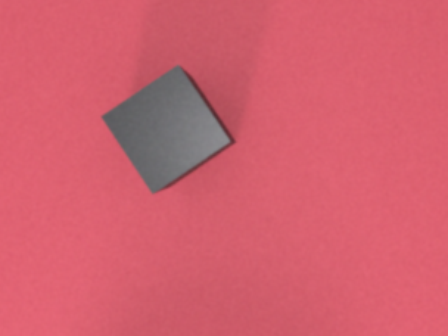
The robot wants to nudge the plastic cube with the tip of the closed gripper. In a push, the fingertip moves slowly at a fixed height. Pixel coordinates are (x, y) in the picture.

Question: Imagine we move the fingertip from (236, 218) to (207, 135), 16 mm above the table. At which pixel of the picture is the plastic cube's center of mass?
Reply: (173, 130)

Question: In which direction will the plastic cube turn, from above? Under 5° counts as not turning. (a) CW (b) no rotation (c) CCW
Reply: c
